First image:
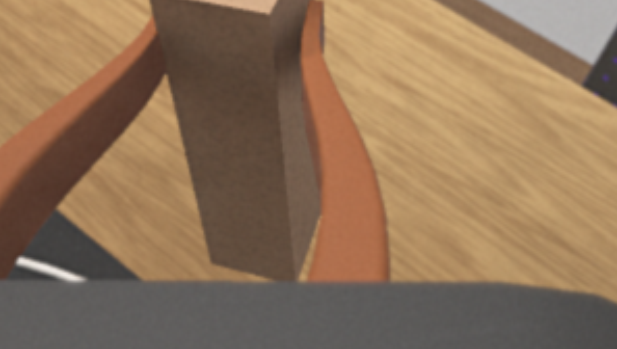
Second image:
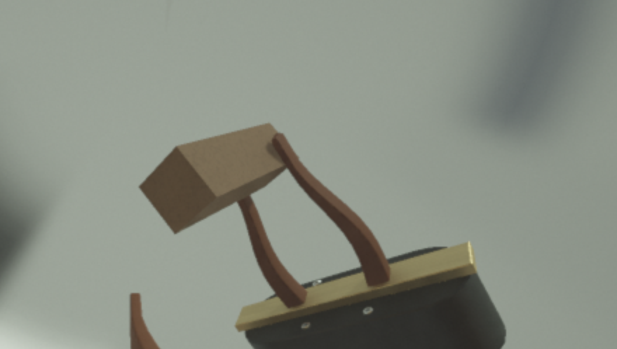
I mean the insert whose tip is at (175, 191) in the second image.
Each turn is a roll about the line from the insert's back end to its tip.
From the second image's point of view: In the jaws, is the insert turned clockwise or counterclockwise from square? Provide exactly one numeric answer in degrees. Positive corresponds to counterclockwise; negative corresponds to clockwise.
+14
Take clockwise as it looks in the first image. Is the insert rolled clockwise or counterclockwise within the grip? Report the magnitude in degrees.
Clockwise, 14°
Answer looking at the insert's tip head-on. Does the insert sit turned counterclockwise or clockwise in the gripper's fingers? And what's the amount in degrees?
Counterclockwise, 14°
